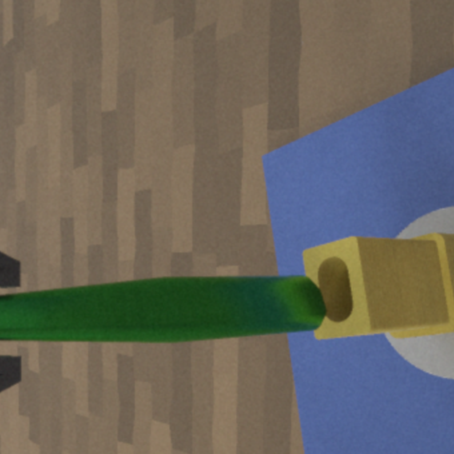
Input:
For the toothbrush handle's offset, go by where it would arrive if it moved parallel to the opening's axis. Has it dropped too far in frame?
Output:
Yes
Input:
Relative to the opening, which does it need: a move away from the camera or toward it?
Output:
toward
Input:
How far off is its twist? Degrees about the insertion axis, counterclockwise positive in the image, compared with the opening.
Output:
+9.7
